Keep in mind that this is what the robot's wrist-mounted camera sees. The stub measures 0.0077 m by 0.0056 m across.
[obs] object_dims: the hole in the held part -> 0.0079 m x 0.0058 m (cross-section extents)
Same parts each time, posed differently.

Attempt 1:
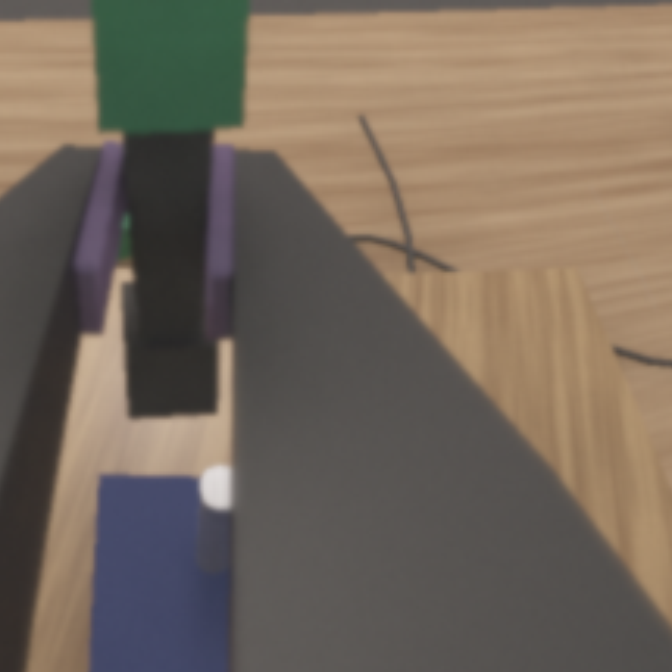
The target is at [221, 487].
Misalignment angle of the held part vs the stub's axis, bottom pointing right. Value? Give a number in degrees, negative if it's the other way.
+3

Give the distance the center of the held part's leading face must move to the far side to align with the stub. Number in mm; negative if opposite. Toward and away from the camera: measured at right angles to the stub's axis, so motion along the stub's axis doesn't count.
+5.0

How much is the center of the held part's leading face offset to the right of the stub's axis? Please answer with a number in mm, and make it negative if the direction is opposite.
-8.1

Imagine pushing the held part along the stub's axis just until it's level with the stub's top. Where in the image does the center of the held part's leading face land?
[163, 509]

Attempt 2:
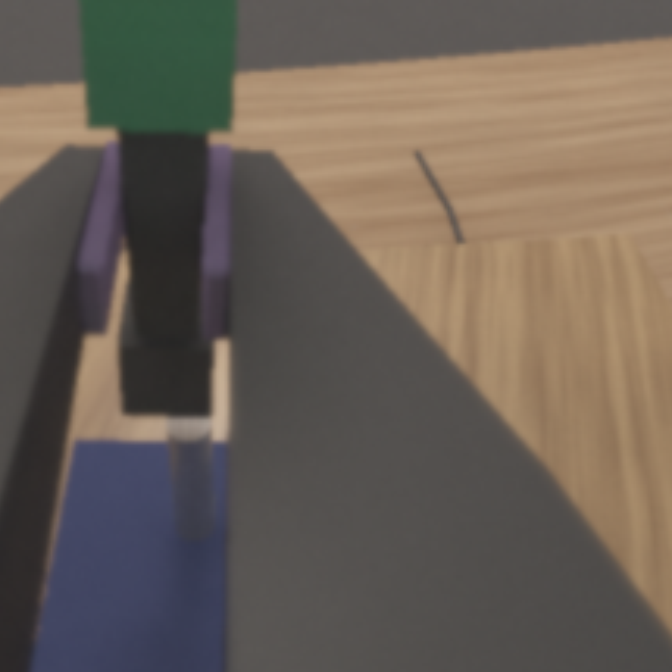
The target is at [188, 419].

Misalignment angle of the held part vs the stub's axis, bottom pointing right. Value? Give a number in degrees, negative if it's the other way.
-2

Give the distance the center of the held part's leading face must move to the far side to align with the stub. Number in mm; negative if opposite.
-0.4

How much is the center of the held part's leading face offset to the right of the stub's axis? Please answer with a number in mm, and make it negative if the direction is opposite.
-2.0

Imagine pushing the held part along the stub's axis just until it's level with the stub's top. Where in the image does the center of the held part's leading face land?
[172, 418]

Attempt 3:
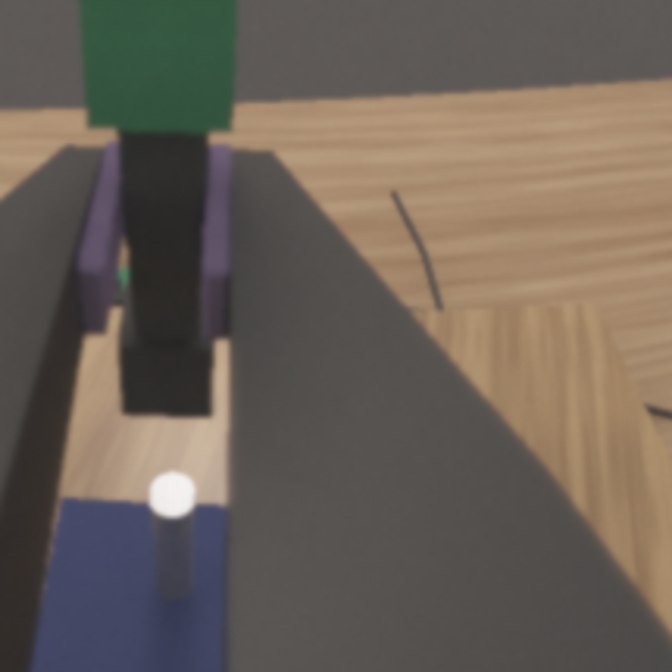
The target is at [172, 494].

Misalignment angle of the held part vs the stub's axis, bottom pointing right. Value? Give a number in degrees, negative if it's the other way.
0

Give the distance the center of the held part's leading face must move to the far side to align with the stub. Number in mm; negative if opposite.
0.0

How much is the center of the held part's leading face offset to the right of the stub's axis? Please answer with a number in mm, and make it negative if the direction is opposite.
0.0

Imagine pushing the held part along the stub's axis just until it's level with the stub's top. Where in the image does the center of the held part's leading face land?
[172, 494]

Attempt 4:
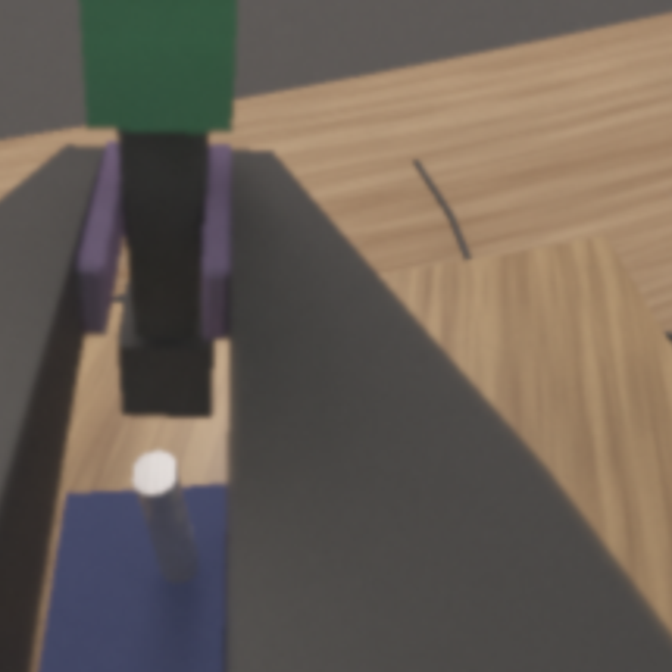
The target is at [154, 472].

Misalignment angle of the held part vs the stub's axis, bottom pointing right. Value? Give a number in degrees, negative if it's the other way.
-8

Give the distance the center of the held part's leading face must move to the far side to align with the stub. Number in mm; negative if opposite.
+1.5

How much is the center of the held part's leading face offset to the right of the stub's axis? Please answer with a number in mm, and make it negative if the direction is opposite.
+4.6

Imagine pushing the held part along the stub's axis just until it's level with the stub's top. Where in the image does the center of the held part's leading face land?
[190, 472]

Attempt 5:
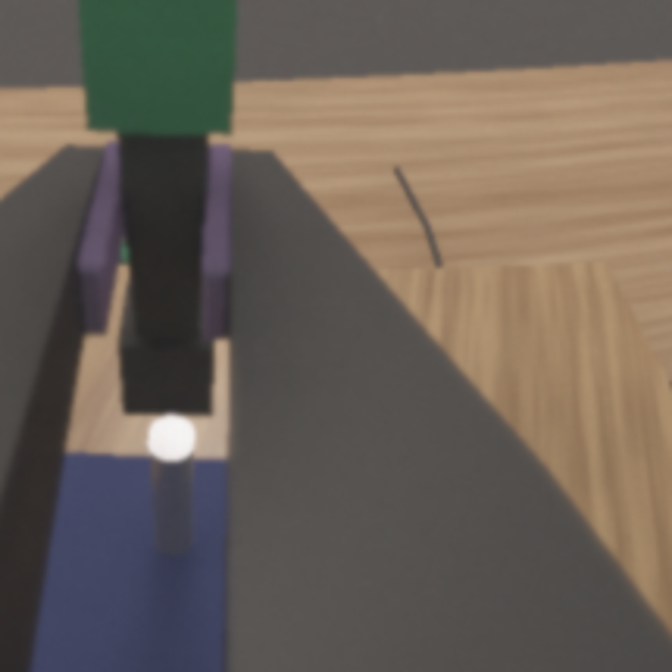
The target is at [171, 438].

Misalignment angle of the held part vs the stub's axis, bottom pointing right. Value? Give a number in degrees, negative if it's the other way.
0

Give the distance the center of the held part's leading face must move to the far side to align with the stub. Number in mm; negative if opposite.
0.0

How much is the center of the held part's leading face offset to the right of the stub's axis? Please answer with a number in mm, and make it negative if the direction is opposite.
0.0

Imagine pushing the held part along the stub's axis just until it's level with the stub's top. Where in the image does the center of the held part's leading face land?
[171, 438]

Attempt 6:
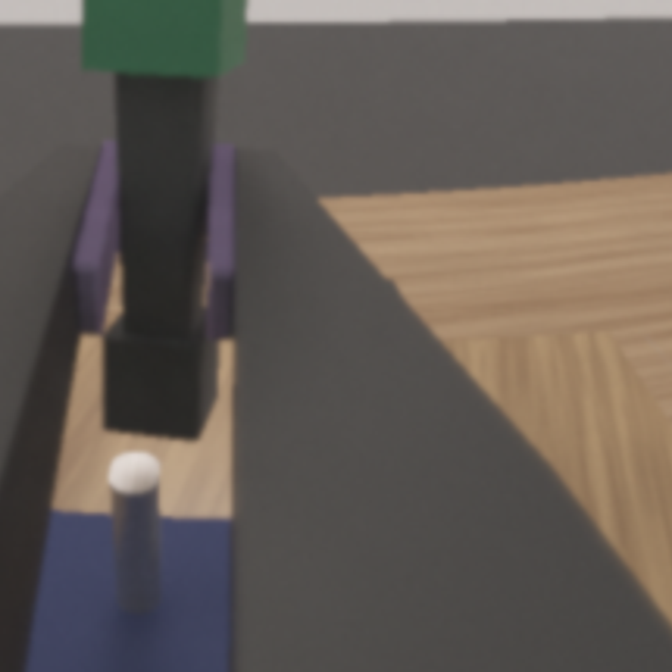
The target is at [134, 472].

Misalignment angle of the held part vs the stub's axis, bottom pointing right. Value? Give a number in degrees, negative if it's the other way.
-1

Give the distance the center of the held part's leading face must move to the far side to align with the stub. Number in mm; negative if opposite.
-1.1

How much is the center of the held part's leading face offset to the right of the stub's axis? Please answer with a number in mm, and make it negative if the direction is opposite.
+3.3

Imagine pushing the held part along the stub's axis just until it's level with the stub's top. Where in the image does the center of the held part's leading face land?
[163, 466]

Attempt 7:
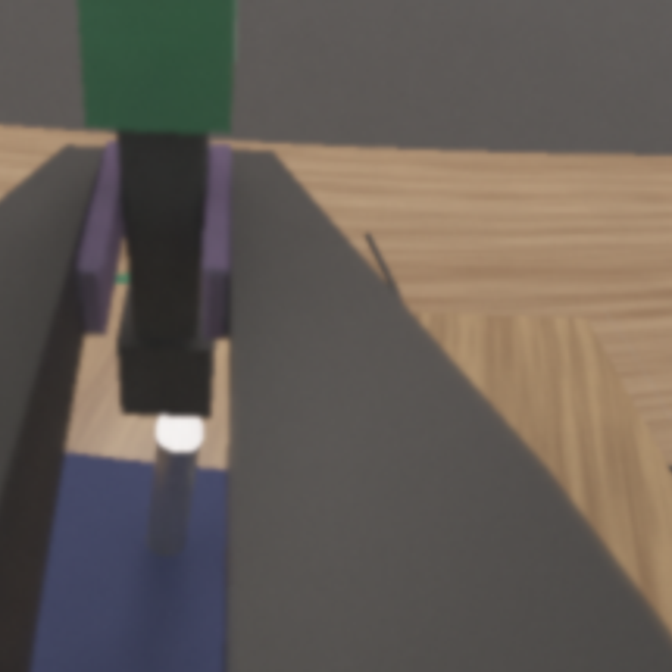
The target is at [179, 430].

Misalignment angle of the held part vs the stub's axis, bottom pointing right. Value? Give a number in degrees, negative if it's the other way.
+6

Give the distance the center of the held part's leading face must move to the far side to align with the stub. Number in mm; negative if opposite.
+1.5

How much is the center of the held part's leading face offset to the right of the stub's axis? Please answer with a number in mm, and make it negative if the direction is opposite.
-2.0

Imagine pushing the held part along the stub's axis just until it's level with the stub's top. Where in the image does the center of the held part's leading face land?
[163, 436]

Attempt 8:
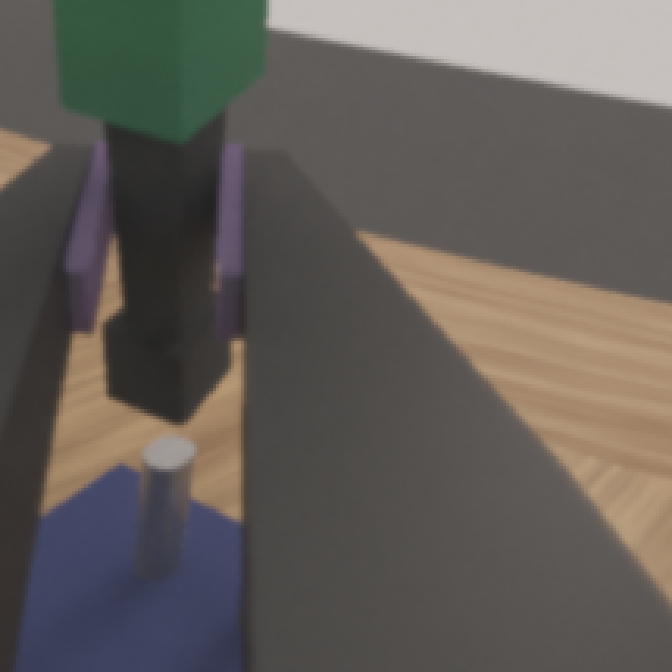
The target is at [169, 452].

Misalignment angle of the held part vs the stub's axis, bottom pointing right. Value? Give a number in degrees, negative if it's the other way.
+5

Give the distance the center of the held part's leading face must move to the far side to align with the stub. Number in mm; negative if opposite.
+1.2

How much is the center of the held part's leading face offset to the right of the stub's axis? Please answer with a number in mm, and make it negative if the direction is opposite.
-0.7

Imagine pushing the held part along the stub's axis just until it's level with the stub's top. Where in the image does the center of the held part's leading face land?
[162, 456]
